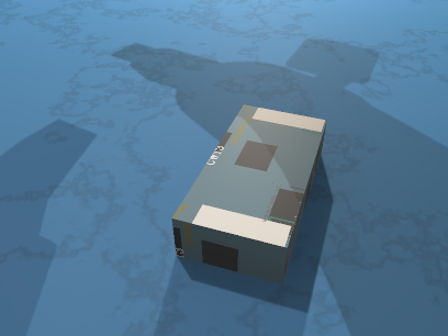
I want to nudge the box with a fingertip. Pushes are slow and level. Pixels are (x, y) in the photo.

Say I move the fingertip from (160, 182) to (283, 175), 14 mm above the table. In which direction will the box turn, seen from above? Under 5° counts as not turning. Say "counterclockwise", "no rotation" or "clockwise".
counterclockwise
